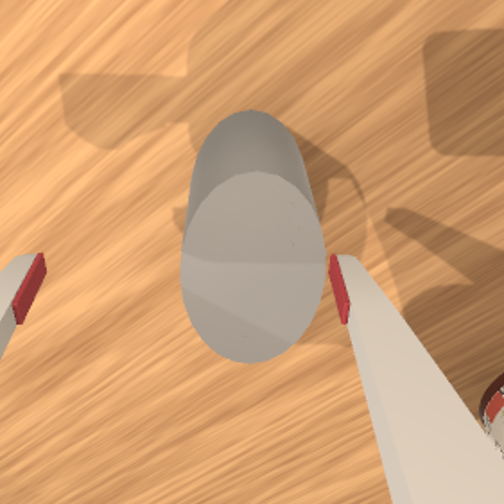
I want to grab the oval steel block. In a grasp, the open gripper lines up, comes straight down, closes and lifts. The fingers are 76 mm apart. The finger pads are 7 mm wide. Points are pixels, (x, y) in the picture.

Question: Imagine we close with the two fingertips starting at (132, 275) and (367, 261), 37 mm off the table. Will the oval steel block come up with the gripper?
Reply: Yes.
